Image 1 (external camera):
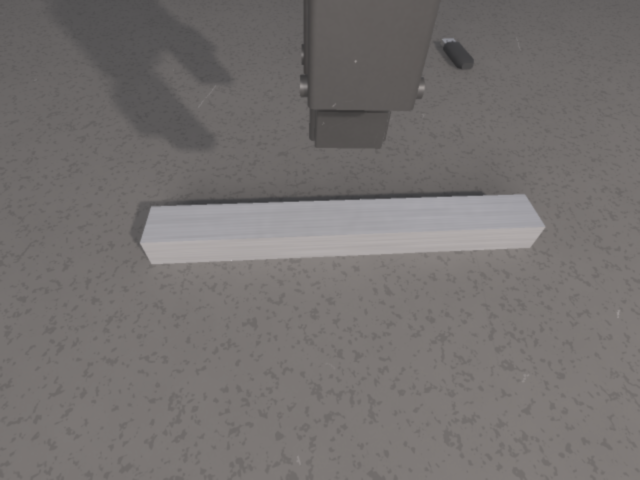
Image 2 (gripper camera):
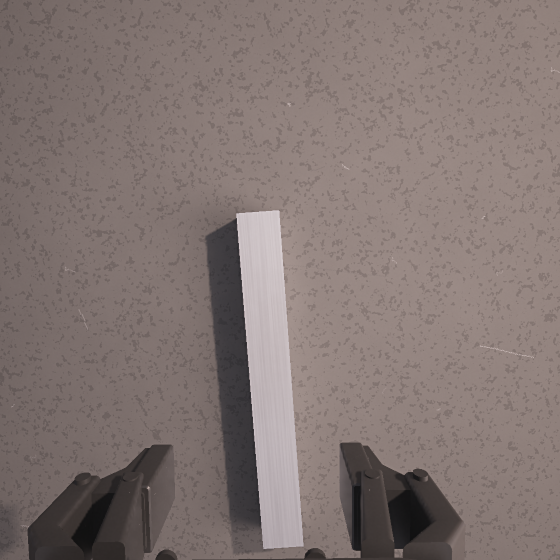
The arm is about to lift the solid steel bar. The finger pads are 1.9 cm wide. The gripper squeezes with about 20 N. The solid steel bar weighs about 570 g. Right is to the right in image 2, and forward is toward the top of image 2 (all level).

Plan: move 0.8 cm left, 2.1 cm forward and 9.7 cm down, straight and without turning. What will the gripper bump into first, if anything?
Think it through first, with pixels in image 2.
Path of the gripper's tip: (256, 471) to (253, 350)
Height above the table: 8.4 cm to -1.2 cm
After 8.7 cm, a finger hits the table at (318, 375).
Answer: The table
